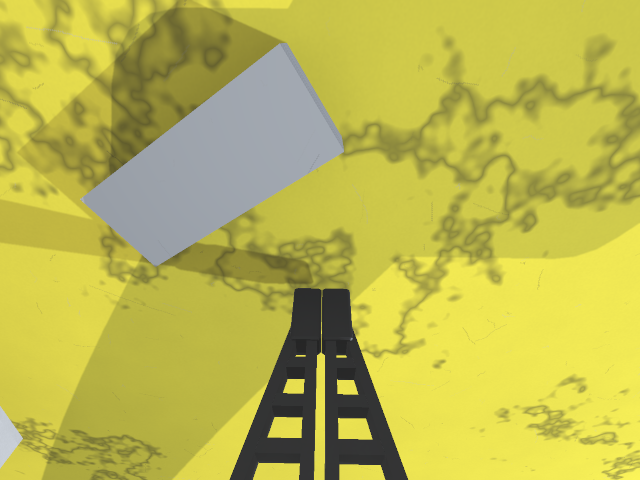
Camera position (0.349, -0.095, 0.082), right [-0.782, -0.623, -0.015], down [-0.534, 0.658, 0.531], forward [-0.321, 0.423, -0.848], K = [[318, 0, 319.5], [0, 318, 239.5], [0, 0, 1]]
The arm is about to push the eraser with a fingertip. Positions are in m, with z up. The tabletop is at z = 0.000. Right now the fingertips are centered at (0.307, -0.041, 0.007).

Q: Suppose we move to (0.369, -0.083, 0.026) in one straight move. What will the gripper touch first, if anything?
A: Nothing
